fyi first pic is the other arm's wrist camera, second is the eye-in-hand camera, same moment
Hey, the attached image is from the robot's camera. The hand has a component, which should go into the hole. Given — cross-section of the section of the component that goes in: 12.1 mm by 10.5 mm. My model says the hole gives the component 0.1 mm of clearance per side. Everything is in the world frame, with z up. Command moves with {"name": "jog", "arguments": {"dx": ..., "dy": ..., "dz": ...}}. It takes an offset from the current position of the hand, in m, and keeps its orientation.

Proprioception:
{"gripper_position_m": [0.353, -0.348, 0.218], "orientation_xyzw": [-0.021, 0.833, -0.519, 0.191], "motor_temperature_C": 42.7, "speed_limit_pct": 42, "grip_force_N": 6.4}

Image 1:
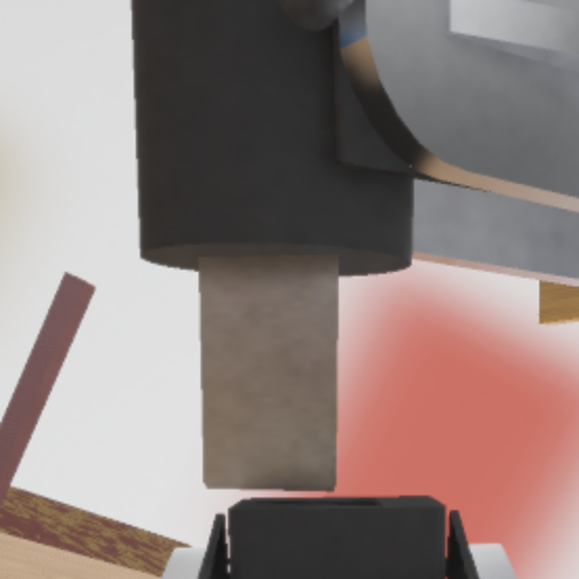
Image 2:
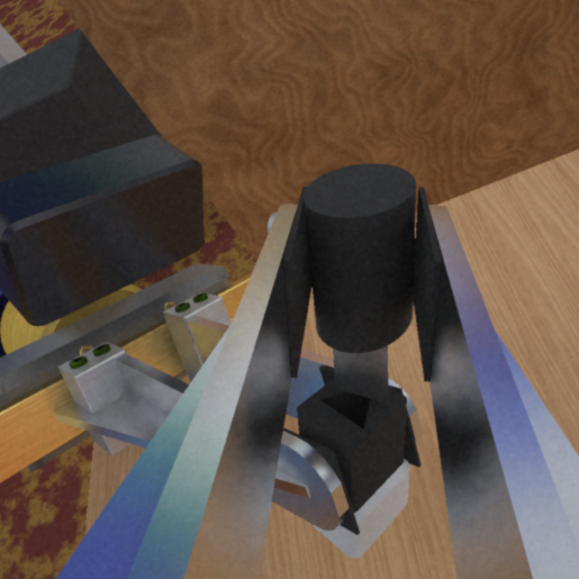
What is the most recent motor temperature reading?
42.7 C
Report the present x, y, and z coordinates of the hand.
[0.353, -0.348, 0.218]
